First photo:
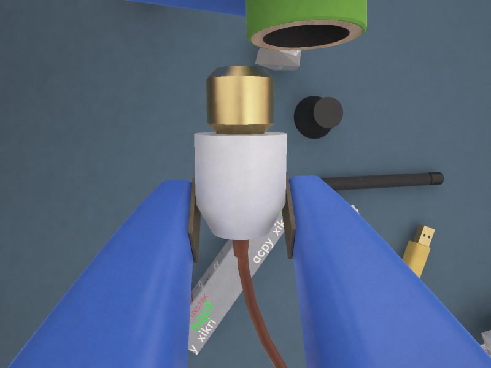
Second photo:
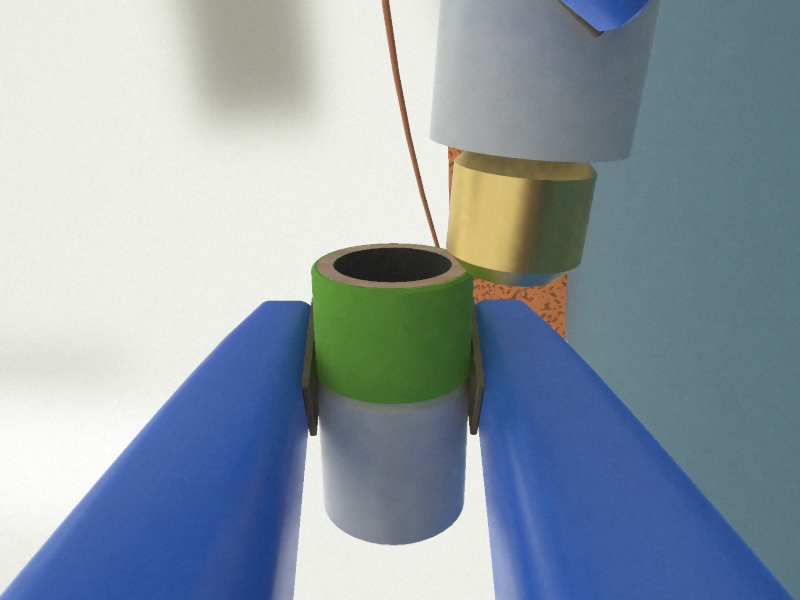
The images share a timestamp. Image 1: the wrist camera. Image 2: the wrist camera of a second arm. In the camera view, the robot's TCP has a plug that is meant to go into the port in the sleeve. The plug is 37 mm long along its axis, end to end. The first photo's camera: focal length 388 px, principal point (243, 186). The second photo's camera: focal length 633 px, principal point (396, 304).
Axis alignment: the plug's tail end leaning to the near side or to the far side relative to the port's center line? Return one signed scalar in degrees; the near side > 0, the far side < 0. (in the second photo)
1
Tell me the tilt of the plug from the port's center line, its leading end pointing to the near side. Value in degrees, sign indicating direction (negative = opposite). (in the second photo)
-1
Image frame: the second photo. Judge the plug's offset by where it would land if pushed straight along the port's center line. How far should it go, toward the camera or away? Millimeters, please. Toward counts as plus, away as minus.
-11 mm
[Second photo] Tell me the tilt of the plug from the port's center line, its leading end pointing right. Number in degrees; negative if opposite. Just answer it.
-4
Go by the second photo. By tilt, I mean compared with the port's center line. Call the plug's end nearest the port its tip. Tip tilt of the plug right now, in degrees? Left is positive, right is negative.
+4°
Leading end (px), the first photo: (240, 68)
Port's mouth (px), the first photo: (305, 37)
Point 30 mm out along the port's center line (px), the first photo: (307, 199)
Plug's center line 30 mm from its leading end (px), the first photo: (240, 203)
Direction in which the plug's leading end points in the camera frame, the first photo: [0.00, -0.98, -0.18]
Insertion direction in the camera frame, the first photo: [-0.03, -0.99, -0.11]
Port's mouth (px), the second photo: (392, 263)
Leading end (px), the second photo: (509, 270)
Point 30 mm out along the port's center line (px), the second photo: (391, 14)
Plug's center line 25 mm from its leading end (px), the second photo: (543, 29)
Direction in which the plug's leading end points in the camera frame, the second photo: [-0.06, 0.92, 0.38]
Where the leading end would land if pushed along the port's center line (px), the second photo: (508, 293)
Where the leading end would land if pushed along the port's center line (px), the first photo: (239, 55)
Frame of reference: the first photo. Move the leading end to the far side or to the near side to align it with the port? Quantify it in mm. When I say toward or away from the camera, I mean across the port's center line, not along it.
Near side, 12 mm
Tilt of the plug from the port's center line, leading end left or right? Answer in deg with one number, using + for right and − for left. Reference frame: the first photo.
2
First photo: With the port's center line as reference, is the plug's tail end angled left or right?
Left
